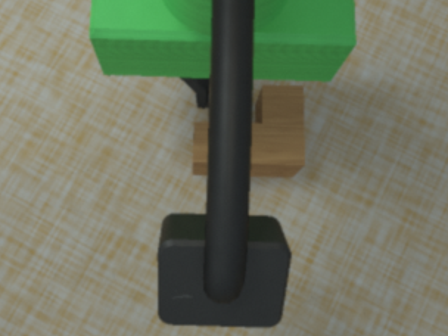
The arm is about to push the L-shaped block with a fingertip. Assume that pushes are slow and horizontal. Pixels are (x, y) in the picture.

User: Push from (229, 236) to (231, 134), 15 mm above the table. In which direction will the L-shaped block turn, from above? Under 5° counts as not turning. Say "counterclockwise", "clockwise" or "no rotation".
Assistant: clockwise
